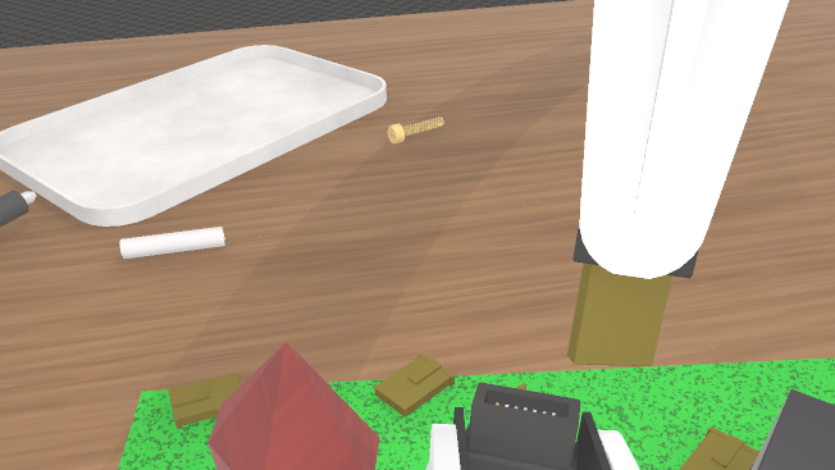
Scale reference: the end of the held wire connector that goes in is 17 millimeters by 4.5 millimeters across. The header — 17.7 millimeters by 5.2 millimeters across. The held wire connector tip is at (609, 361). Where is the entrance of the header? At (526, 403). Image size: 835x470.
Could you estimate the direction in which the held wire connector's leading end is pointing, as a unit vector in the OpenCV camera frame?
[-0.07, 0.94, 0.34]
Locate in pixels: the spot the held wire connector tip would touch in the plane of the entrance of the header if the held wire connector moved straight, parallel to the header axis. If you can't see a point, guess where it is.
(600, 402)
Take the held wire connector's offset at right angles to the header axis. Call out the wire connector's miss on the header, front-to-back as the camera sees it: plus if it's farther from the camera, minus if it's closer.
+5.6 mm
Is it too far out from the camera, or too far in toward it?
Too far out from the camera, 5.6 mm.
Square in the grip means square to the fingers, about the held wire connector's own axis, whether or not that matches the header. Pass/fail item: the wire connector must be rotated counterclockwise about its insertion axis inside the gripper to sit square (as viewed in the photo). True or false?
False
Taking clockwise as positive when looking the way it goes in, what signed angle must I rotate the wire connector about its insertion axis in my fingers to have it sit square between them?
24°
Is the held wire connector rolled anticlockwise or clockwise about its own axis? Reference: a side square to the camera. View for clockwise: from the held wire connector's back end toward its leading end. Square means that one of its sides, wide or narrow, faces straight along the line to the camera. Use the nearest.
anticlockwise
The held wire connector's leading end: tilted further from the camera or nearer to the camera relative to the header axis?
nearer
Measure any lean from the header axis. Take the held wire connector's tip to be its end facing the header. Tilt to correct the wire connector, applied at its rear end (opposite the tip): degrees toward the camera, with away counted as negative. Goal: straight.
11°
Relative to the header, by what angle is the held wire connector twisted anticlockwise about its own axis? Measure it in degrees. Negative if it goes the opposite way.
22
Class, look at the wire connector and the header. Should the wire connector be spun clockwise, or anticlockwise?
clockwise
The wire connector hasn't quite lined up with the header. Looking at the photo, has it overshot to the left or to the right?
It has overshot to the right.
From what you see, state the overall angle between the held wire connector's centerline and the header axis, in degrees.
11
